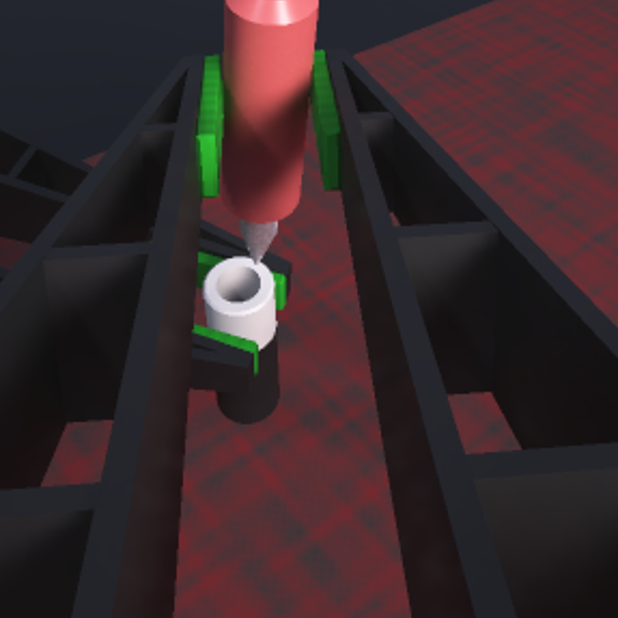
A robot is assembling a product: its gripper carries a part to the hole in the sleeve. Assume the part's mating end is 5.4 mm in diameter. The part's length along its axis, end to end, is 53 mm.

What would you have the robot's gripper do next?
Swing the part's back end 4.3° left, pivoting on its leading end. Shift the part 3 mm left and 2 mm away from the camera. Then push it straight in.
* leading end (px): (256, 262)
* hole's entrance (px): (238, 283)
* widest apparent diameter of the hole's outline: 45 px
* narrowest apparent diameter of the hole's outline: 36 px
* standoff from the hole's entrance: 7 mm
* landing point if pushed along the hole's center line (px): (258, 292)
